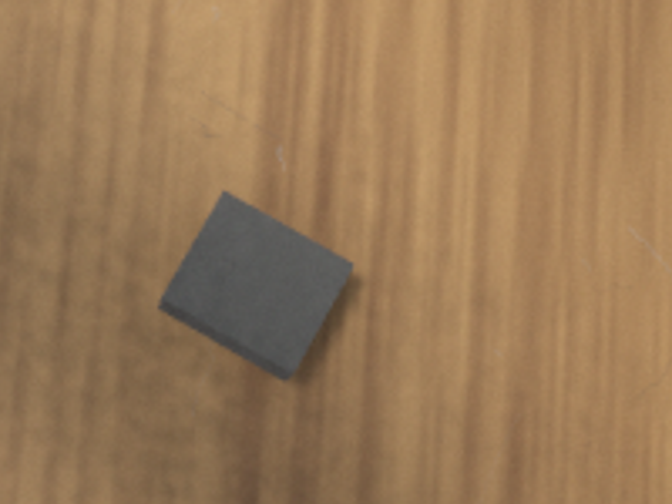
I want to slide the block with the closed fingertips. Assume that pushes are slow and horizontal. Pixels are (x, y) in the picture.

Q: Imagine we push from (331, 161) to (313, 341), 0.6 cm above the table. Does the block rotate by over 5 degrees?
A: Yes

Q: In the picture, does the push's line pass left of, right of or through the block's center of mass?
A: Right of it

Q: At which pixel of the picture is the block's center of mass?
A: (254, 286)

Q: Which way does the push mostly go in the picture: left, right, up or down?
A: down
